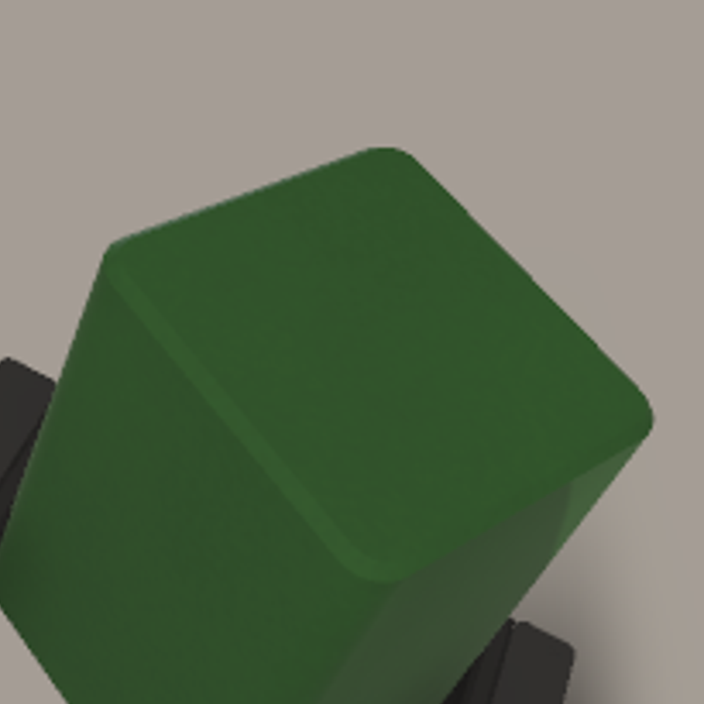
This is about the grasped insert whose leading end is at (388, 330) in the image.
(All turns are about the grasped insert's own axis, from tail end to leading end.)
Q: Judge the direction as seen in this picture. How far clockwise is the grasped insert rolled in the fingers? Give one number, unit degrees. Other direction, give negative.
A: 30
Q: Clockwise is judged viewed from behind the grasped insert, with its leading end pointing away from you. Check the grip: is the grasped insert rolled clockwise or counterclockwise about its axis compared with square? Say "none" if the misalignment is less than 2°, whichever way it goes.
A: Counterclockwise
